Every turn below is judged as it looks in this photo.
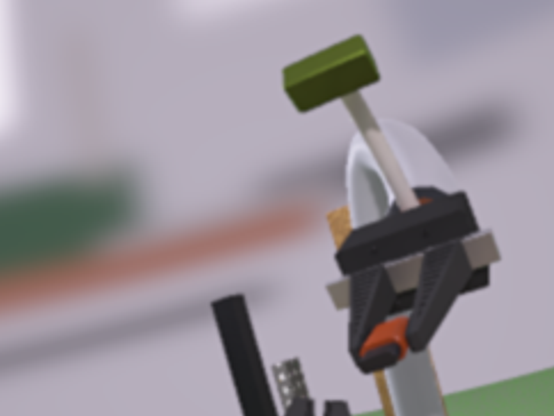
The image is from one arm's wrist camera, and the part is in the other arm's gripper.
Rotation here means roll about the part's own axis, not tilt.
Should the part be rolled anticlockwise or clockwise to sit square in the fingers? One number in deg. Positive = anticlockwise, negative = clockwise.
-4.7
